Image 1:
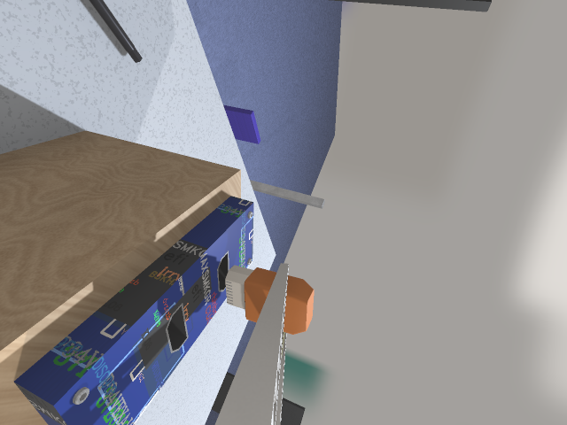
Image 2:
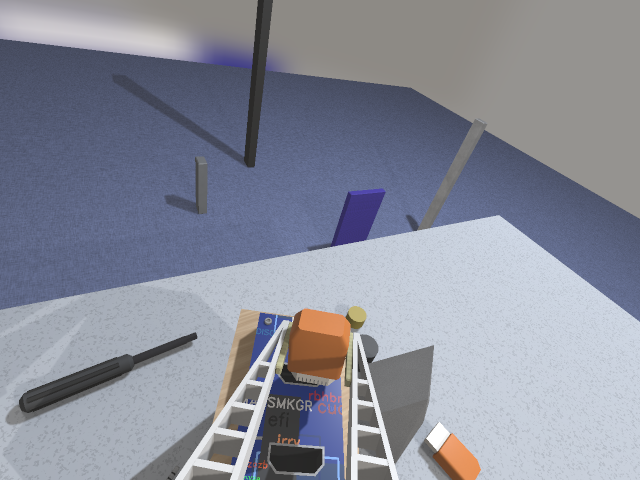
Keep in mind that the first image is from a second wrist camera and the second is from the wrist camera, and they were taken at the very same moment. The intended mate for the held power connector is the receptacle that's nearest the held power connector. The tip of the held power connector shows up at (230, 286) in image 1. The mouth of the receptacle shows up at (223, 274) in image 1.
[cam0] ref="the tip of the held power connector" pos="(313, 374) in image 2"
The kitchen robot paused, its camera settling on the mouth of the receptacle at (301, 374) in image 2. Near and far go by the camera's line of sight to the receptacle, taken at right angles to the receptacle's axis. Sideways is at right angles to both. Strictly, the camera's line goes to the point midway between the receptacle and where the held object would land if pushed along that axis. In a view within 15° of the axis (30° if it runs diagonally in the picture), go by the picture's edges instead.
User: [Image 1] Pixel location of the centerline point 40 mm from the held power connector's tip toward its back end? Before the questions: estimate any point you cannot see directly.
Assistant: (301, 307)
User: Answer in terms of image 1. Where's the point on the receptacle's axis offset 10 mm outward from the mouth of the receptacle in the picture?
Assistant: (240, 280)
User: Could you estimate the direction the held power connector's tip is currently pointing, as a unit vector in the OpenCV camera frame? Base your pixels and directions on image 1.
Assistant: [-0.93, -0.16, 0.34]
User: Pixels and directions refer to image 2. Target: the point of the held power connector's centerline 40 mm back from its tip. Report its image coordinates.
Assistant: (321, 328)
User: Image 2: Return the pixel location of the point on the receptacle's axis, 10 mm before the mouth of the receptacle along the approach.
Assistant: (305, 364)
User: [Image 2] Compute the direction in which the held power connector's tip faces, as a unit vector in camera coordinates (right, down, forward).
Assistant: [-0.11, 0.77, 0.63]
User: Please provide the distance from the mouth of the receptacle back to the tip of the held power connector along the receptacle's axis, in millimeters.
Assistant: 5 mm
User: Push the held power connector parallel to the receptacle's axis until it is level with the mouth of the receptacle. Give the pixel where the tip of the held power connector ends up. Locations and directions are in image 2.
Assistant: (311, 379)
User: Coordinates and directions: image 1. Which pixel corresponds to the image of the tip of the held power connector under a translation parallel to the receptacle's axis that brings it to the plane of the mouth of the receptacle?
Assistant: (221, 283)
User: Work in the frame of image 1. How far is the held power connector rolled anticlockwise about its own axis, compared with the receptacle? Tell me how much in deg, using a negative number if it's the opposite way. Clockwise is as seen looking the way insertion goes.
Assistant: -8
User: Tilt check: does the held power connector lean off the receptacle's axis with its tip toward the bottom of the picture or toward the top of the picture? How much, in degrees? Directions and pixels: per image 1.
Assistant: down, 4 degrees
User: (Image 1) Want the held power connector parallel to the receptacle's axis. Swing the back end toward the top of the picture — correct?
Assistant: no
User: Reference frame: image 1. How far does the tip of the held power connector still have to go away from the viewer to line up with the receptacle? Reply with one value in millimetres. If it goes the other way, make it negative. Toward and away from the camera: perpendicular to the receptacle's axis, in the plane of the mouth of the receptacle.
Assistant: -3
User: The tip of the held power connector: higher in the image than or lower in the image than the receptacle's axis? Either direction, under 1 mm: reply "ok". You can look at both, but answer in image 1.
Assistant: lower
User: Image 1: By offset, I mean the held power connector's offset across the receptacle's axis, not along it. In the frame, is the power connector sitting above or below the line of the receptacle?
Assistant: Below
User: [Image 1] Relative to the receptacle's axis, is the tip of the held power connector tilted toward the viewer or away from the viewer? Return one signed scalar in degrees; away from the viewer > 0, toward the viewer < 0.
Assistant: +6
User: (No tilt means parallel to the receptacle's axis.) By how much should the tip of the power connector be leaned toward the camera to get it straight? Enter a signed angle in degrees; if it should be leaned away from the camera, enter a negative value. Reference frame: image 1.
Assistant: 6°
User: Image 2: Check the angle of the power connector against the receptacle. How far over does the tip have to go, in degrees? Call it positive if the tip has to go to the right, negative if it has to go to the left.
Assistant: -6°
